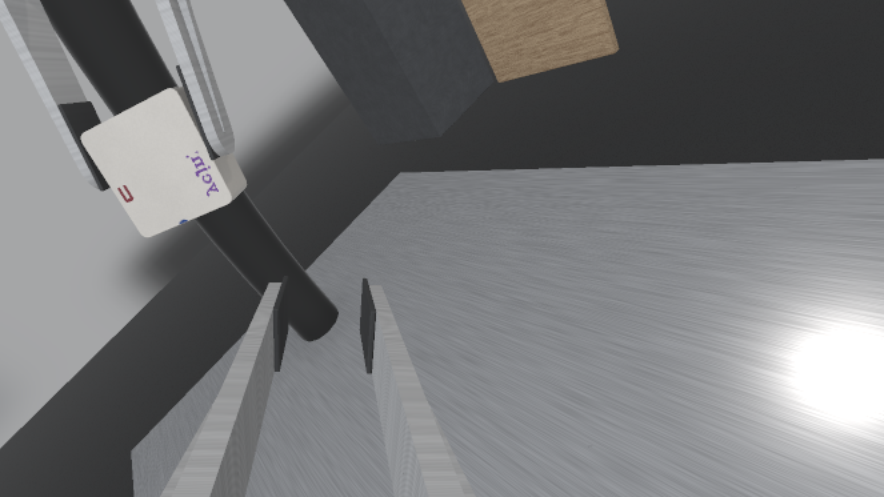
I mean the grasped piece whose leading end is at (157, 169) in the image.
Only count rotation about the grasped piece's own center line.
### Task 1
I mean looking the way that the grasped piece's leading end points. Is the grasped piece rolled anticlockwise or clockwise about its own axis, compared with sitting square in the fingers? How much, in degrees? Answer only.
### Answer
Clockwise, 8°
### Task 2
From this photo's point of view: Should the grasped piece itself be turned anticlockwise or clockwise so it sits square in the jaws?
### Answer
Clockwise
